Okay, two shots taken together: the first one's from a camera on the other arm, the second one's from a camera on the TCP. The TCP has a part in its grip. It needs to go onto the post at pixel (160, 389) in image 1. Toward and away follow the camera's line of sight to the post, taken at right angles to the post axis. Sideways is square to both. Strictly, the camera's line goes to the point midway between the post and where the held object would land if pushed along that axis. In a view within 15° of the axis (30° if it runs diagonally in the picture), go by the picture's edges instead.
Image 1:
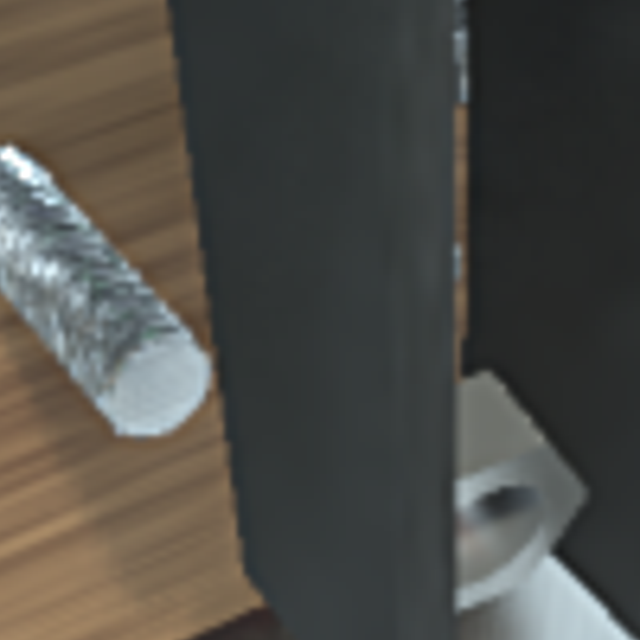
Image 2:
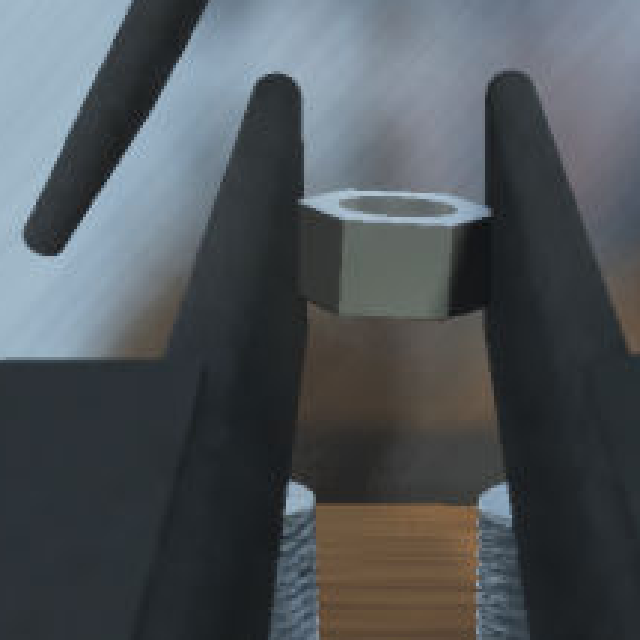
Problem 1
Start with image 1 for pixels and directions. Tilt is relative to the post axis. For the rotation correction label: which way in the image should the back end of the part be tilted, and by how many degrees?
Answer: Right, 6°
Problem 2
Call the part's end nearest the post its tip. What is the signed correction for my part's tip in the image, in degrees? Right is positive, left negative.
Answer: -6°
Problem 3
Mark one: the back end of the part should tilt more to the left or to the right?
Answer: right
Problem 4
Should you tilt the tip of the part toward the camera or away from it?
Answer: away
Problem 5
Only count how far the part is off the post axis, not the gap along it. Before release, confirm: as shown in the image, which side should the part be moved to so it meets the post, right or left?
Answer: Left
